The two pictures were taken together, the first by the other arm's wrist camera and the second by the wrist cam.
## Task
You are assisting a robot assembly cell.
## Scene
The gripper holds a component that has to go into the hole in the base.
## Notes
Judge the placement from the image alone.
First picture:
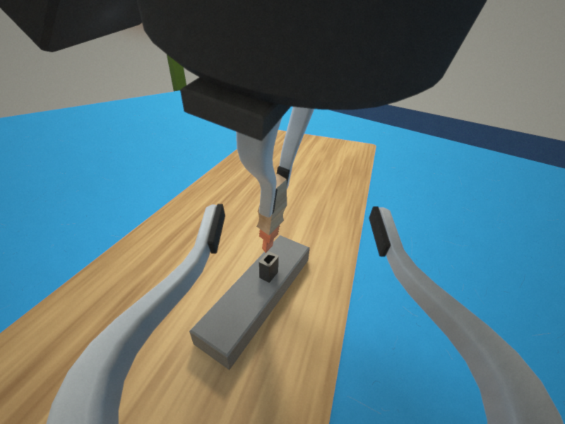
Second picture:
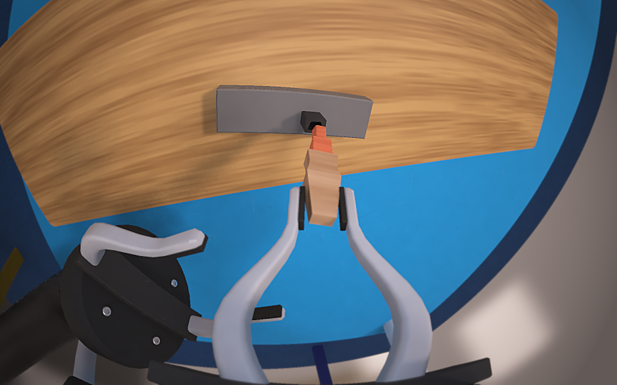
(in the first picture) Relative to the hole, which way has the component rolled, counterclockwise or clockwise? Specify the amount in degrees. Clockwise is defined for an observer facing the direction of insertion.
clockwise, 5 degrees
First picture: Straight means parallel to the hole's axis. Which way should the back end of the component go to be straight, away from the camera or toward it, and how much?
Away from the camera, 16 degrees.
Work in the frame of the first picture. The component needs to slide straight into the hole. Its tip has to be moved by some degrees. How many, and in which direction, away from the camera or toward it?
16 degrees, toward the camera.
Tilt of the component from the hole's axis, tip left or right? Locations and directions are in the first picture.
left
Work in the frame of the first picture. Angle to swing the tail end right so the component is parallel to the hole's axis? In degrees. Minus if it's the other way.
-4
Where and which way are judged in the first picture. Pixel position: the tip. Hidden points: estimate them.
(266, 247)
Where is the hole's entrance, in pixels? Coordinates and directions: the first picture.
(268, 258)
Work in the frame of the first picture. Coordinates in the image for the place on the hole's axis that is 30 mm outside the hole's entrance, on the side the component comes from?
(269, 223)
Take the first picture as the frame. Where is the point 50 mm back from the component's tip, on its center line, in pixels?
(274, 196)
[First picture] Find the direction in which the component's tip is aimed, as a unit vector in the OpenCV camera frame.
[-0.12, 0.62, 0.77]
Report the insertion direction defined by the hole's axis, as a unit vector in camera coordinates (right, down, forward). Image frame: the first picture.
[-0.03, 0.81, 0.58]
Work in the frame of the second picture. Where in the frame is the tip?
(319, 129)
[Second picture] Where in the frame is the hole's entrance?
(315, 126)
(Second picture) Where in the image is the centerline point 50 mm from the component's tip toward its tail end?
(321, 197)
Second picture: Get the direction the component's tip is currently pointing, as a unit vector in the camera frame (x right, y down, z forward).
[0.02, -0.72, 0.69]
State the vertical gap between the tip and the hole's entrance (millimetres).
9.4 mm
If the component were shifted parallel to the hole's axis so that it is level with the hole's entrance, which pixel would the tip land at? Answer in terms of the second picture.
(315, 123)
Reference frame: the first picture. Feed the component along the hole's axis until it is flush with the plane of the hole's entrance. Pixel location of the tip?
(266, 257)
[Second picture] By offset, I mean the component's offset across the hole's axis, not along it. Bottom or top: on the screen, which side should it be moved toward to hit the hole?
bottom
